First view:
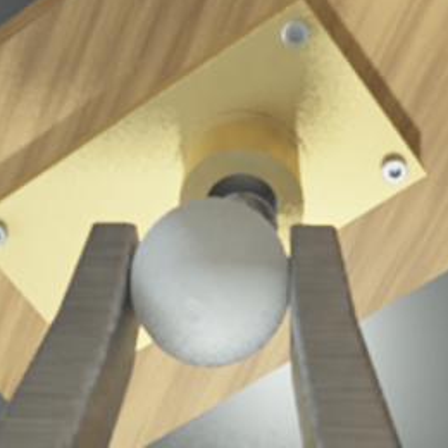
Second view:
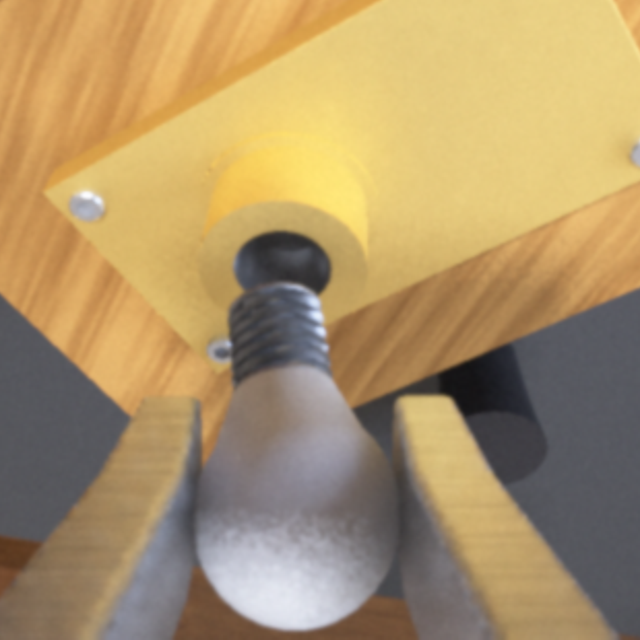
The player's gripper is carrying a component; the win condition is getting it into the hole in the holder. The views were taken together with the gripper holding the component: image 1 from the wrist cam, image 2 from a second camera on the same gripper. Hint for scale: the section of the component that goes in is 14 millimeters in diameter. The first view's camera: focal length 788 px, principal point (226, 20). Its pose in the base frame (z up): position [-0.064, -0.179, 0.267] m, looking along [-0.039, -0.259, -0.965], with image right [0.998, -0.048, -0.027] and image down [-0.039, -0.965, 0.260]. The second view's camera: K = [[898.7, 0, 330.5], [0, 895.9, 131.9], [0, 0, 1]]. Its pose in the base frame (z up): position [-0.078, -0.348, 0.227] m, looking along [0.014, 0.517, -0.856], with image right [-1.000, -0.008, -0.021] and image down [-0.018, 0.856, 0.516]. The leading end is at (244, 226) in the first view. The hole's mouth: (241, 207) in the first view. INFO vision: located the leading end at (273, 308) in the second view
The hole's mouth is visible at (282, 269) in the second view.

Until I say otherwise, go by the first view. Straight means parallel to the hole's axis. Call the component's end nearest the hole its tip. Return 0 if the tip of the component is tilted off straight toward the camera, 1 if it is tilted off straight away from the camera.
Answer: 1
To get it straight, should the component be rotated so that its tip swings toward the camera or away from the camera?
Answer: Toward the camera
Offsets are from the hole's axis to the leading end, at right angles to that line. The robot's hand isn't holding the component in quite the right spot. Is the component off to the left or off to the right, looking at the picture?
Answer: It's off to the right.
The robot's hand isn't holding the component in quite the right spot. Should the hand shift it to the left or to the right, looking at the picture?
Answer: It should shift it to the left.
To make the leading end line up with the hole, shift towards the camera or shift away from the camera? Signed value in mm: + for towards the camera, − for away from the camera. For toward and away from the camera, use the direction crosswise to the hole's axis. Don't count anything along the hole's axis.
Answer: 0
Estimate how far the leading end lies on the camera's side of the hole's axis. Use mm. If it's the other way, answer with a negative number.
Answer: 0
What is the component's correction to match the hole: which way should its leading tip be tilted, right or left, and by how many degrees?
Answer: Left, 10 degrees
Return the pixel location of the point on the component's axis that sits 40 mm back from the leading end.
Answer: (196, 304)
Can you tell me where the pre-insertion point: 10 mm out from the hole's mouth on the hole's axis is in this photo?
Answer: (240, 232)
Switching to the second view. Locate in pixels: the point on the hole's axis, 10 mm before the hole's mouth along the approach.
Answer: (278, 314)
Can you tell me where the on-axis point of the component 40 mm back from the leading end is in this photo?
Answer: (307, 600)
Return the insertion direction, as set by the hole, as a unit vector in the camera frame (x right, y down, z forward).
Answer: [0.02, -0.52, 0.86]
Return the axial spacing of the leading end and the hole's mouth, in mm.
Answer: 8 mm
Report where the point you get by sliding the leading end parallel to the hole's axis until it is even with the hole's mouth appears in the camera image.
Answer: (277, 271)
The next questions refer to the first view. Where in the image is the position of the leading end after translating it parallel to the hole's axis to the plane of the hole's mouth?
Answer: (244, 205)
